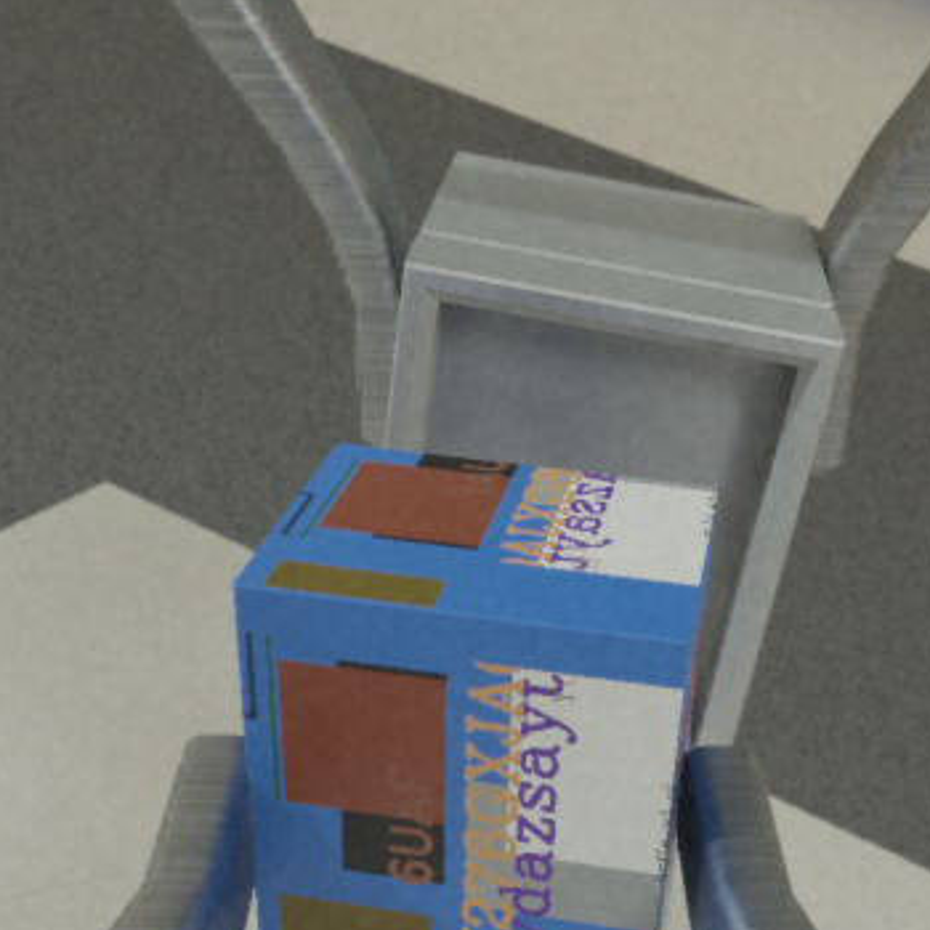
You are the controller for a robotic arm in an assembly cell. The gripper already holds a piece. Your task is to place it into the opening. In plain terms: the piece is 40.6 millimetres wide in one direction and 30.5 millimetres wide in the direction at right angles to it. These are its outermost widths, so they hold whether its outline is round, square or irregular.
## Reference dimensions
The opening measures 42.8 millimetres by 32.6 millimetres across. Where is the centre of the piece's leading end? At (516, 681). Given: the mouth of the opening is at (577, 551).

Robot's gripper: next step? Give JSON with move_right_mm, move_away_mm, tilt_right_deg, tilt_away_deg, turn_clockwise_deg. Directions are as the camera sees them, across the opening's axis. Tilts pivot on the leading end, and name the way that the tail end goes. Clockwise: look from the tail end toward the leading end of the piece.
{"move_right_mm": 4.0, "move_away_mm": -3.3, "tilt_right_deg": 7, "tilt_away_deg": 0, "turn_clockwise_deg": 7}
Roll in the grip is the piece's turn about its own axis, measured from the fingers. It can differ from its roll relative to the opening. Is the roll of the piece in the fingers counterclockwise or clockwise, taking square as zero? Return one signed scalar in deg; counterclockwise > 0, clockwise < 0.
0
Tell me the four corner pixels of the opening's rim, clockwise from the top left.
(436, 306), (800, 372), (696, 759), (384, 705)
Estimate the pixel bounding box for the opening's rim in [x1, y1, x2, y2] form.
[384, 306, 800, 759]
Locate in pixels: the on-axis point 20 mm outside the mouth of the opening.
(566, 660)
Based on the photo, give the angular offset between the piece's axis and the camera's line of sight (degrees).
33
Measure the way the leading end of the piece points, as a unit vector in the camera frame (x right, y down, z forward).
[0.17, -0.51, 0.84]
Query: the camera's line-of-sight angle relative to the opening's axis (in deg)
27
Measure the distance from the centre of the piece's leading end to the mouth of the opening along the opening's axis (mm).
19.0
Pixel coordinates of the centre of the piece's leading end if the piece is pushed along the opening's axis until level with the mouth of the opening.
(532, 576)
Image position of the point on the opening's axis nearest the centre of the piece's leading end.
(567, 654)
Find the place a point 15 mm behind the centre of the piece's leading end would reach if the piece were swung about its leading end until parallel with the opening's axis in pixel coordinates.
(501, 784)
